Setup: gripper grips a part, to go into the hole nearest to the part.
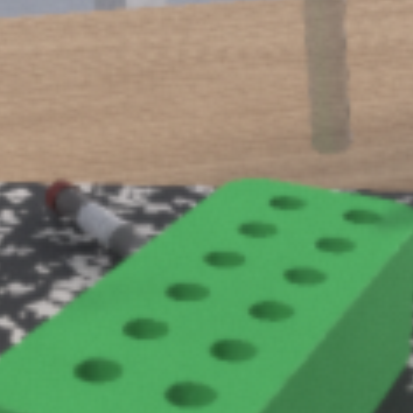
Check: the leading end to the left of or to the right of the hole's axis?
Left
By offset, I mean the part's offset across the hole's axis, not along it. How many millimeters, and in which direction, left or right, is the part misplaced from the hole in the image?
1.9 mm, left
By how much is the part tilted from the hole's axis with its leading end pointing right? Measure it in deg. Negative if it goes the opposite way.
+6
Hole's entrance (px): [334, 244]
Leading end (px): [331, 146]
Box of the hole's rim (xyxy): [314, 236, 355, 252]
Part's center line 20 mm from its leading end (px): [326, 59]
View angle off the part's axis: 66°
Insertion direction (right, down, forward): [0.00, 0.93, 0.37]
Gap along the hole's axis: 22.4 mm
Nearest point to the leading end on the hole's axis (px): [340, 148]
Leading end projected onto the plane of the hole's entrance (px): [326, 242]
